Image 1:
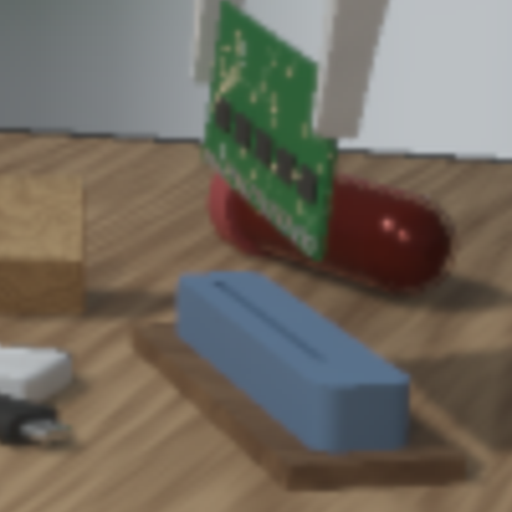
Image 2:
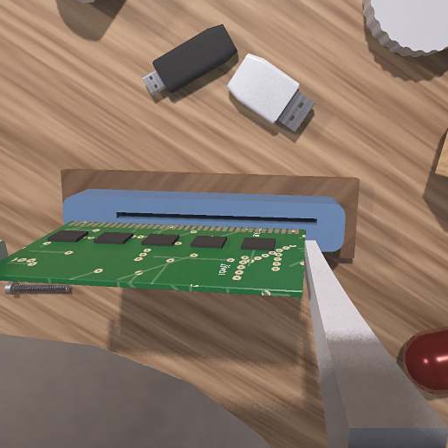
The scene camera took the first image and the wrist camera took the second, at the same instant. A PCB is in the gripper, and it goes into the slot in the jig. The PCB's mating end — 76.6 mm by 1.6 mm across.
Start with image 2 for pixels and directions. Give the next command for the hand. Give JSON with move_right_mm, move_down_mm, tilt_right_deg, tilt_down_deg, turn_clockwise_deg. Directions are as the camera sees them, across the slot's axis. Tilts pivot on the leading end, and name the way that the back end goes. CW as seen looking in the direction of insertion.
{"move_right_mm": 6.1, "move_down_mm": 4.3, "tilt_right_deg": 6, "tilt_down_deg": -4, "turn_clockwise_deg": 2}
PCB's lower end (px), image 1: [258, 207]
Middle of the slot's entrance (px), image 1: [267, 319]
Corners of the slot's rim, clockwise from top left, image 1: [213, 283], [224, 282], [327, 359], [315, 360]
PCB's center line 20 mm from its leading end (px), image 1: [271, 110]
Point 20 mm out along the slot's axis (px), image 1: [269, 223]
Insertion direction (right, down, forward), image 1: [0.00, 0.98, 0.21]
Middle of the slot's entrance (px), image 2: [216, 218]
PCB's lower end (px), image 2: [184, 227]
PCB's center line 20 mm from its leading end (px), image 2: [158, 255]
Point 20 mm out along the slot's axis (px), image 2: [206, 235]
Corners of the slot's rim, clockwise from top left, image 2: [118, 212], [315, 218], [314, 224], [118, 218]
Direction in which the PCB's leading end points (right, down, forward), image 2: [0.11, -0.23, 0.97]
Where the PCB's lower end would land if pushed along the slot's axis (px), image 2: [200, 207]
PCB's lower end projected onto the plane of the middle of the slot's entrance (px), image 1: [256, 326]
